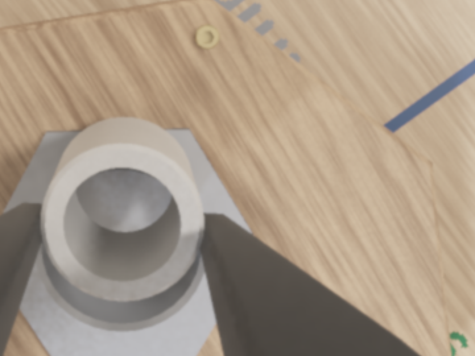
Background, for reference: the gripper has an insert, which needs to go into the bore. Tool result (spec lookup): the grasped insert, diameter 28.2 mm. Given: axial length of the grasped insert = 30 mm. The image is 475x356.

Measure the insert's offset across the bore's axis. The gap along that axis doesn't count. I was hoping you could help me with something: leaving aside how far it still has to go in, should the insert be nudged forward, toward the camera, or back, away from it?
back
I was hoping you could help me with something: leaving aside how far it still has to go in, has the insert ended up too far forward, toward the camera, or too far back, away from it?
forward
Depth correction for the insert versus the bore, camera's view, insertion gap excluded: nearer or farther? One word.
farther
